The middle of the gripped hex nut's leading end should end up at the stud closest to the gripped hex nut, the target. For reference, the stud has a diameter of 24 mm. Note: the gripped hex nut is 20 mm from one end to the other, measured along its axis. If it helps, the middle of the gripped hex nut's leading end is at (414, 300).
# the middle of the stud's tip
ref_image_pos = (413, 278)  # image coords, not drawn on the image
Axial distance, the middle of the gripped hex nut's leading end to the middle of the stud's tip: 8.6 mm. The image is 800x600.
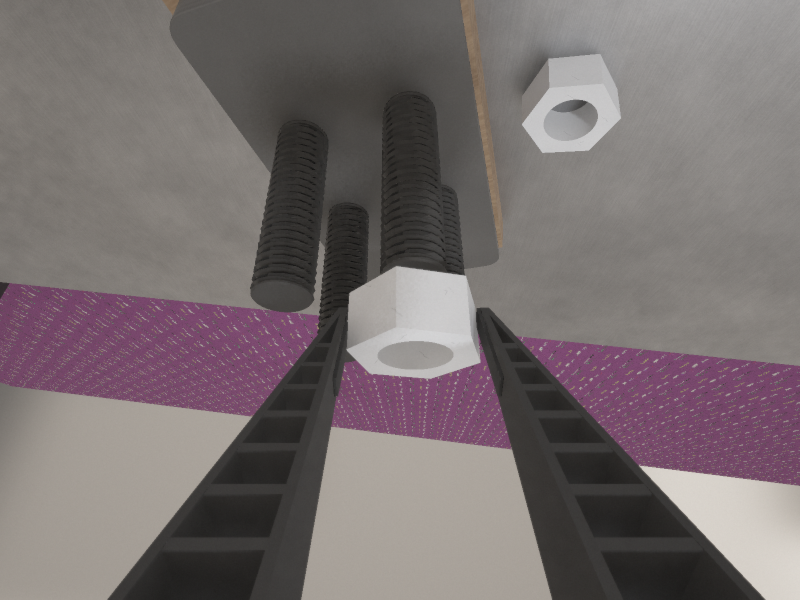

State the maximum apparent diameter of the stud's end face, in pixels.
62 px
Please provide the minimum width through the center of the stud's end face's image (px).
33 px
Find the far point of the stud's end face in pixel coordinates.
(414, 294)
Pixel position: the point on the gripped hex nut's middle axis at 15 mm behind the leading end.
(415, 340)
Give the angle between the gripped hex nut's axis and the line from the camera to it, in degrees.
61°
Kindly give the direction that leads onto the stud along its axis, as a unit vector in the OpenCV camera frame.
[-0.01, -0.87, 0.49]
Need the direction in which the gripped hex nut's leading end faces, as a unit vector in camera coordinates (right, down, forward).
[0.00, -0.87, 0.49]
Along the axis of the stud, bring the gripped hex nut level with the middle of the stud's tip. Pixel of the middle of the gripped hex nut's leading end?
(413, 278)
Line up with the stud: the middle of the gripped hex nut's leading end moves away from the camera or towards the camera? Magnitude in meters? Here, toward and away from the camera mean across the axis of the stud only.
0.0000 m
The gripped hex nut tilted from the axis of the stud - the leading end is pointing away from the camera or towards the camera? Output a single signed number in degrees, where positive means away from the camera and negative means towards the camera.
0
